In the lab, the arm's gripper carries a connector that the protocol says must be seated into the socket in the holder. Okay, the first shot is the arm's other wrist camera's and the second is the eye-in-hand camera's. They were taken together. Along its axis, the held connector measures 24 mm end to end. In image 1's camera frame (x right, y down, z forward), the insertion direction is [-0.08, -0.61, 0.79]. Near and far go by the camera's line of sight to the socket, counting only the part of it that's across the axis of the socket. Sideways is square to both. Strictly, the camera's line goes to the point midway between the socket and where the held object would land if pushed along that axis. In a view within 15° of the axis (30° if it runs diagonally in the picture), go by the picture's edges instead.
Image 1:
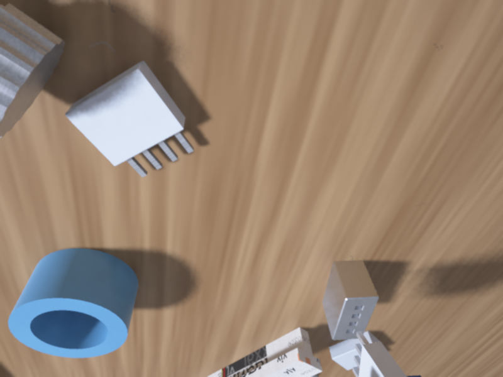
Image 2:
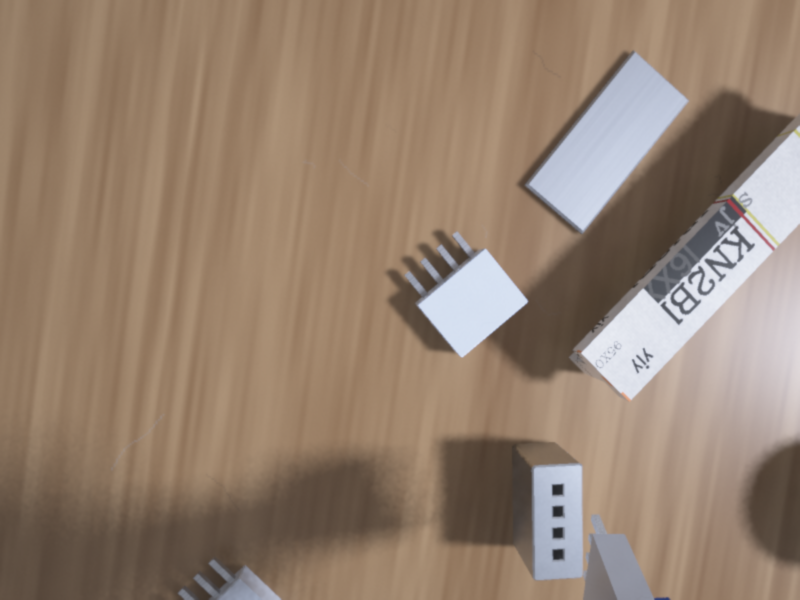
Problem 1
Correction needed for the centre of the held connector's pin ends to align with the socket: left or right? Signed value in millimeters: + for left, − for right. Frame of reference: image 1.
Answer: -2.7
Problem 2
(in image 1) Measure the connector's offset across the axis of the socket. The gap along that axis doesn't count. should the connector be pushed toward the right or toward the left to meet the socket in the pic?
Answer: toward the right
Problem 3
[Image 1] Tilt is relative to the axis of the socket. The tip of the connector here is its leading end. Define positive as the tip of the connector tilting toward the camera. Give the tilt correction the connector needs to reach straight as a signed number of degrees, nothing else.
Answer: 15
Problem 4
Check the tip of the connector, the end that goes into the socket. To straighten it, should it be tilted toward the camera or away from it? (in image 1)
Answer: Toward the camera
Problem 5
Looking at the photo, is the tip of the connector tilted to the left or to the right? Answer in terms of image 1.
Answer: To the left.
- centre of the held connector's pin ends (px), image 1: (356, 351)
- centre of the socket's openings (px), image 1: (354, 320)
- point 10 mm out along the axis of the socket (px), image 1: (363, 347)
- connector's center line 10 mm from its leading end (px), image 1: (372, 376)
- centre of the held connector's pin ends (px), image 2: (590, 545)
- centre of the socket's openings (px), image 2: (558, 523)
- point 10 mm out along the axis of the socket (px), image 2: (575, 544)
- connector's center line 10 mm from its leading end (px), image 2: (605, 586)
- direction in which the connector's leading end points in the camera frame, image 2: [0.04, -0.36, 0.93]
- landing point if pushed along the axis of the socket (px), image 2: (570, 521)
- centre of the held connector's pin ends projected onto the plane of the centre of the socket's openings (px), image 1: (346, 321)
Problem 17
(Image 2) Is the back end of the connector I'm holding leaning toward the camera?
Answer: No.
